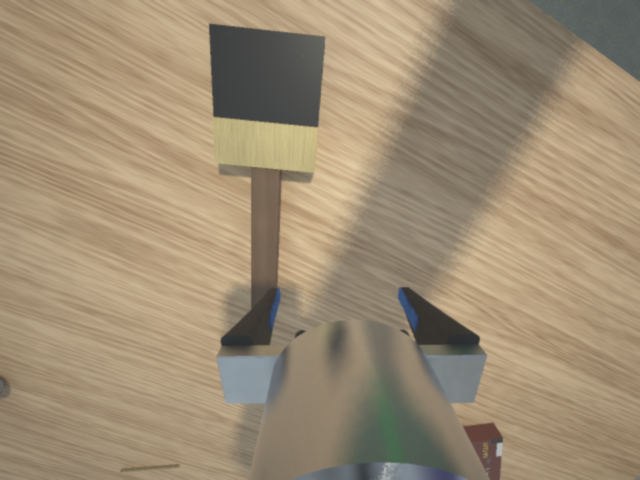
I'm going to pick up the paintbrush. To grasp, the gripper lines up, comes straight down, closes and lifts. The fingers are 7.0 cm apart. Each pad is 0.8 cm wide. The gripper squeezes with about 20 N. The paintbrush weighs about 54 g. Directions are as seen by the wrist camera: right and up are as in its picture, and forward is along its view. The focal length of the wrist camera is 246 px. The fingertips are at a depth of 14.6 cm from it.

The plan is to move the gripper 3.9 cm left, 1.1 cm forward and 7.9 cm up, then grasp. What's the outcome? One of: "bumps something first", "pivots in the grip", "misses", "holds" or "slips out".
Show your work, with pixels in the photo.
Open fingertips: (222, 166) and (331, 165)
Their height above the table: 0.9 cm
Way in: a finger hits the paintbrush at (218, 163).
Answer: bumps something first
